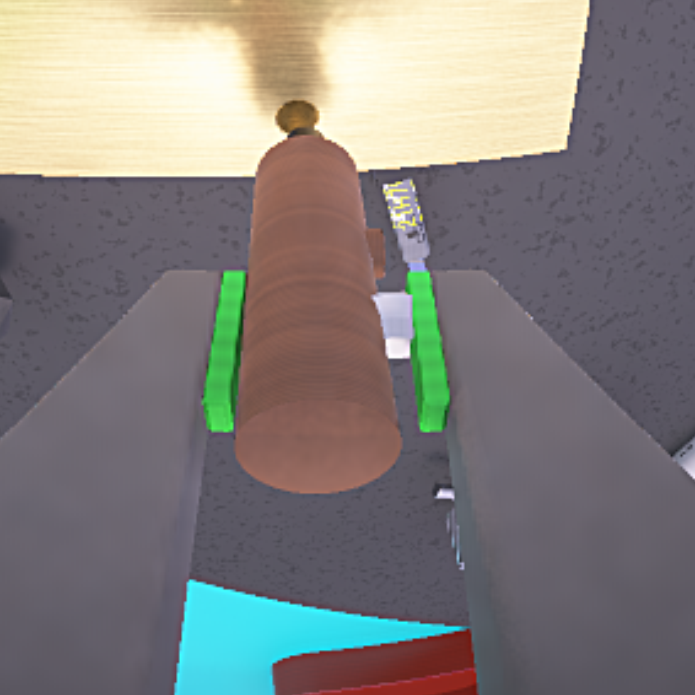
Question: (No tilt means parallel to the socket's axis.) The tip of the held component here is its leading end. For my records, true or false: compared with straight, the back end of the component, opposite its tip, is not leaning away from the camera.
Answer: True
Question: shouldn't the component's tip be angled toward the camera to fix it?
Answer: yes
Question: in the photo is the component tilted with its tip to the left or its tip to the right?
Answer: right
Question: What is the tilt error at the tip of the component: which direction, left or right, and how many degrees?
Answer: Right, 4°
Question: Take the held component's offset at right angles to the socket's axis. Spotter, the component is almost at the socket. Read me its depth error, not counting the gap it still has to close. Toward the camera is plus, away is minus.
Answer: -1 mm
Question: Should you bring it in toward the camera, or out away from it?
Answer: In toward the camera
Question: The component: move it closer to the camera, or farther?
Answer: Closer
